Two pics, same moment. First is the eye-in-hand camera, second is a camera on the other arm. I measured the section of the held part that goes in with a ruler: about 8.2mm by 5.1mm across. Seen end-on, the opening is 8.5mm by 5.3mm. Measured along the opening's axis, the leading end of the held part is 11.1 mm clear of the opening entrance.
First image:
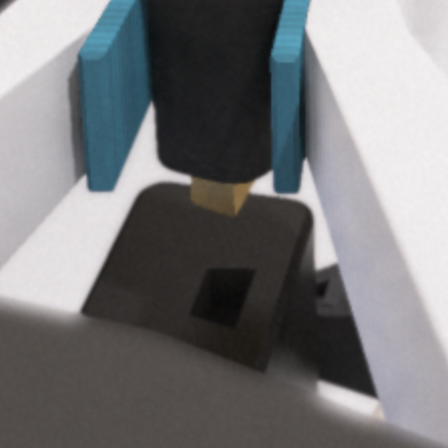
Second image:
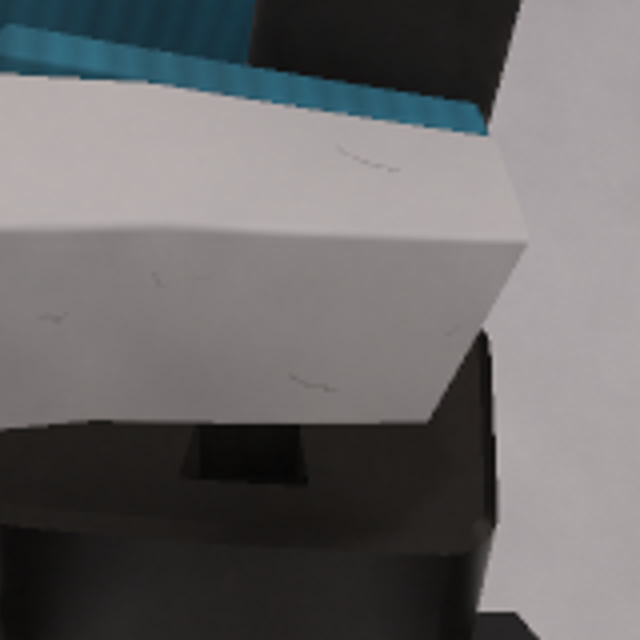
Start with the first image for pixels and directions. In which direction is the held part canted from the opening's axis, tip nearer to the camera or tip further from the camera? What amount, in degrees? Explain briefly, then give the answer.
If it were straight, the held part would be seen about 46° from end-on
It's seen about 51° from end-on
Its rear end leans 51 - 46 = 5° further from the camera, so its tip points nearer to the camera
Final answer: nearer, 5°

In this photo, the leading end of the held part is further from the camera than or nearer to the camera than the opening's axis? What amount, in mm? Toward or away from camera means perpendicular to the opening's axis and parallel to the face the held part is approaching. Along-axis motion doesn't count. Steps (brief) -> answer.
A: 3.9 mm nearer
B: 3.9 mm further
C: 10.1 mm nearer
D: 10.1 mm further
The first image: tip at [226, 192], opening at [222, 294]
The second image: tip at [315, 344], opening at [245, 450]
Let g be the gap along the axis, d the offset away from the first image's camera, and s the offset to the right in the first image
s ≈ 1.4 mm
In the first image it looks 10.3 mm out along the axis: 0.66 g + 0.75 d - 0.01 s = 10.3
In the second image it looks 4.1 mm across the axis (right is positive): 0.96 d + 0.27 s = 4.1
Solving: g = 11.2 mm, d = 3.9 mm
Final answer: B

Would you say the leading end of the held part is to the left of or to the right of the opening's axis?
right

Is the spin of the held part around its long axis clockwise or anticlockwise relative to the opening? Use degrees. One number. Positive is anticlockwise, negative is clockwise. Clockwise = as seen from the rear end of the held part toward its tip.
-5

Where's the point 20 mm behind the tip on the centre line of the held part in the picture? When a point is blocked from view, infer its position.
[221, 29]

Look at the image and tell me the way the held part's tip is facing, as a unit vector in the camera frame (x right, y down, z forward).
[-0.06, 0.86, 0.50]

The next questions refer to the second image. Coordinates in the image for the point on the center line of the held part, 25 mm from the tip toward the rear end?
[382, 20]

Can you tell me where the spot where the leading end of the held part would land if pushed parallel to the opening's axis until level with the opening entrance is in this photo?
[309, 453]

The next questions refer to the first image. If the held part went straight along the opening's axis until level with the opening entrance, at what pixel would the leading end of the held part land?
[232, 266]
